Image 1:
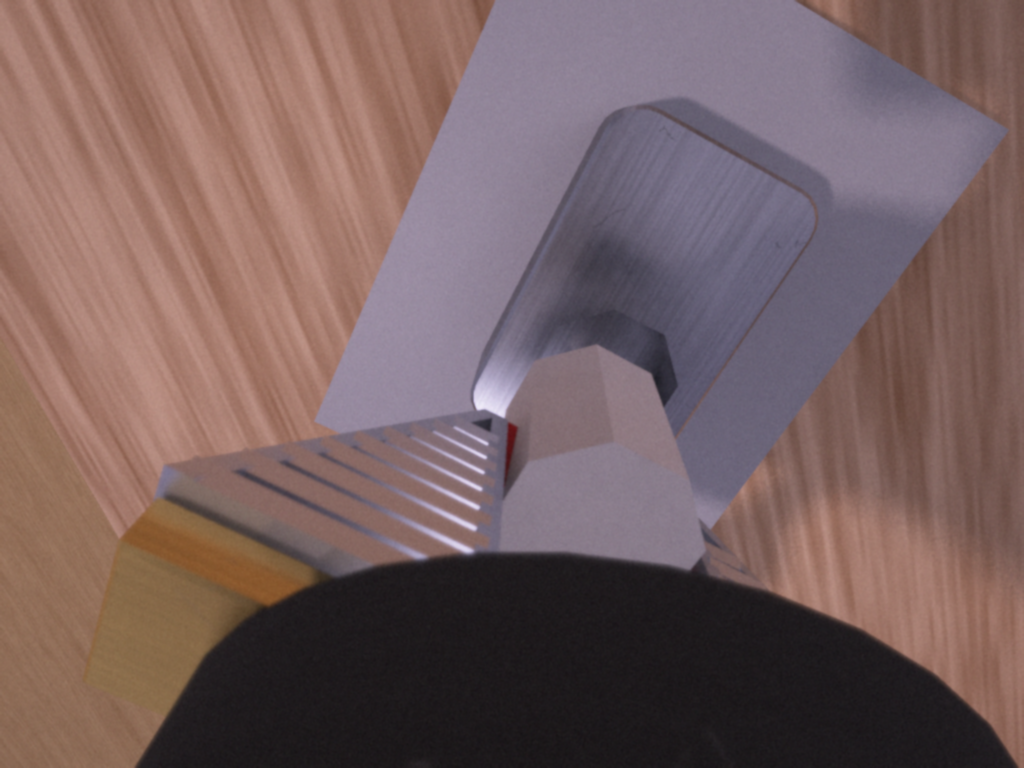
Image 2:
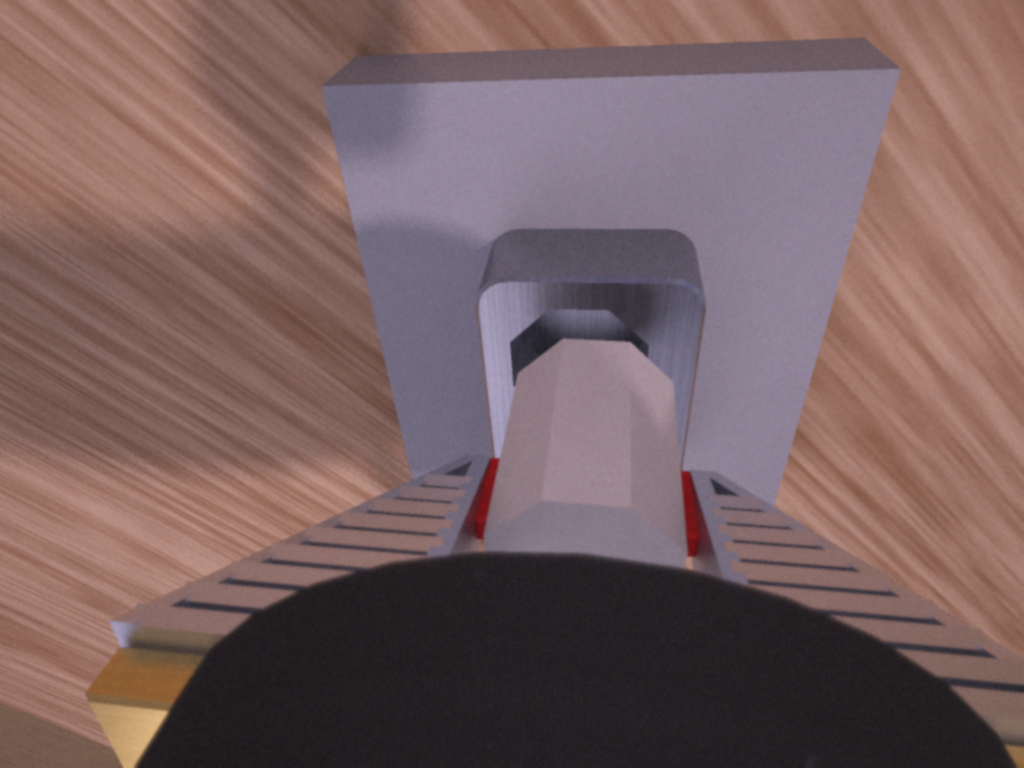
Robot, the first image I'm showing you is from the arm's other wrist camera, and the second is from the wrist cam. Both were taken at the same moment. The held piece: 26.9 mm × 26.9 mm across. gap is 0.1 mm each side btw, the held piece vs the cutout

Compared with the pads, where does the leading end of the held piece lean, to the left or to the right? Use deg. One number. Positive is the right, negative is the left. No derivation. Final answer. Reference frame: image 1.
0
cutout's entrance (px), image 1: x=605, y=379
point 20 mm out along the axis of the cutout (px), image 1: x=613, y=420
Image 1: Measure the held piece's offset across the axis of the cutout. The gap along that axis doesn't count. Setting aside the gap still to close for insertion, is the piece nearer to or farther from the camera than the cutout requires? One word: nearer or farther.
farther
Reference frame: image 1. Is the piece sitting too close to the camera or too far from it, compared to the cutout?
Too far
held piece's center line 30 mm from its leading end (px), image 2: x=584, y=534
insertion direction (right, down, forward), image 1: [0.06, -0.37, 0.93]
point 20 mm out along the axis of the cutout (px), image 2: x=573, y=435
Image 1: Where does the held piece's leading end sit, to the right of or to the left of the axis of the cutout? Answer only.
left
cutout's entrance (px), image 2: x=578, y=366
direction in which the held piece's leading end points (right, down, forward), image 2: [0.14, -0.62, 0.77]
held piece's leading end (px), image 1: x=584, y=419
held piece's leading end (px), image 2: x=593, y=401
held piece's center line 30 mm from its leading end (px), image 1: x=594, y=512
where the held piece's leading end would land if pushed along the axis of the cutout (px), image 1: x=581, y=388
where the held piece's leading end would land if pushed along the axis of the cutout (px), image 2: x=595, y=351
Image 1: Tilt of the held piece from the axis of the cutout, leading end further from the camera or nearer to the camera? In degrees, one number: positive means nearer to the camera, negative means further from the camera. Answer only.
1
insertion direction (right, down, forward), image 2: [0.12, -0.64, 0.76]
